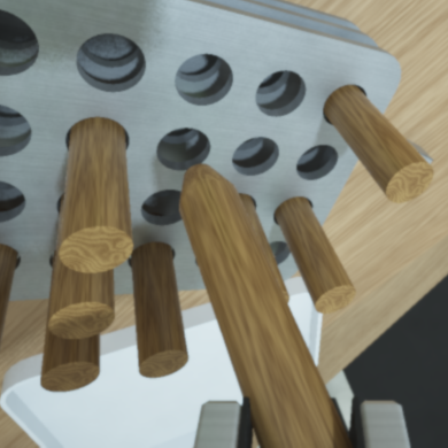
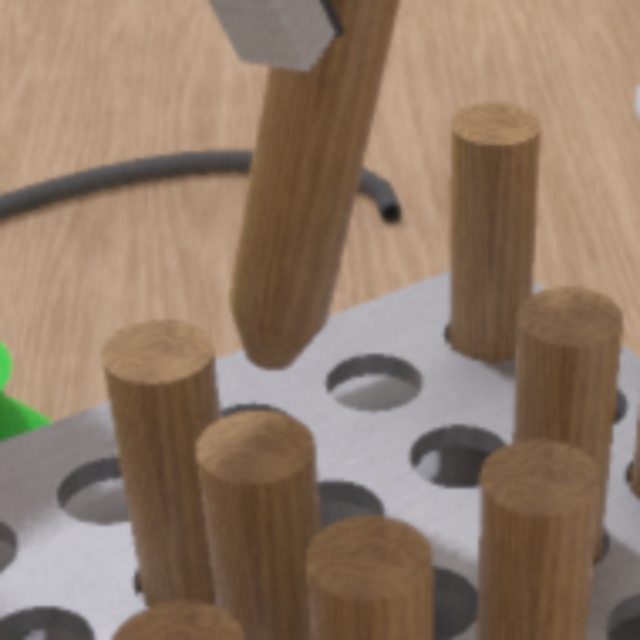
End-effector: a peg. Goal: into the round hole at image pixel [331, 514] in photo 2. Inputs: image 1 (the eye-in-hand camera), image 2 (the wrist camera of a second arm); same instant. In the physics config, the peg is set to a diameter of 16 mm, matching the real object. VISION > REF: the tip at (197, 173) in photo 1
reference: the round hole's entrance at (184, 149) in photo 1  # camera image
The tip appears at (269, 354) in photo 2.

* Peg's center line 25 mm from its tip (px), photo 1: (227, 249)
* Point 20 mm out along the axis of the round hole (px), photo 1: (193, 188)
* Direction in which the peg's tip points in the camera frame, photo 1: [-0.42, -0.70, 0.58]
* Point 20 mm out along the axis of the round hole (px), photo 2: (325, 420)
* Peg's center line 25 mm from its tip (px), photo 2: (295, 224)
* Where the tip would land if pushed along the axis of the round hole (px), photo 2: (280, 485)
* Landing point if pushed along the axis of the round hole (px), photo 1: (183, 120)
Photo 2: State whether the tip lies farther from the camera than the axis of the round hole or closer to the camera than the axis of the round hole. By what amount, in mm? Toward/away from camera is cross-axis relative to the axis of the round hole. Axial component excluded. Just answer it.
8.7 mm farther
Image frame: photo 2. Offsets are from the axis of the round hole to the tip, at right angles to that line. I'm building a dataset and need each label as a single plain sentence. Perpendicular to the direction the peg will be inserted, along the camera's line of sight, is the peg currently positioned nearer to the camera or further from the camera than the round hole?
It is positioned further from the camera.
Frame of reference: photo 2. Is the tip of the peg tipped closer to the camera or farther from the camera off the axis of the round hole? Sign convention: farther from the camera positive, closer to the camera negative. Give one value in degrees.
2.8
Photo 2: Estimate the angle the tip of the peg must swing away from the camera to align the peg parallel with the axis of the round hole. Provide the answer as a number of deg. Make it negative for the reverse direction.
-2.8
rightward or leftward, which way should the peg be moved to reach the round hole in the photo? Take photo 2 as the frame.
rightward
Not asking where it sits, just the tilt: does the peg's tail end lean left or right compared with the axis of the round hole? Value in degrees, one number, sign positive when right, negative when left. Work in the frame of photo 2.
13.0
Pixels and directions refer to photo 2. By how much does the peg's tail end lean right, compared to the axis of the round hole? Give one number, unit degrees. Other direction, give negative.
13.0
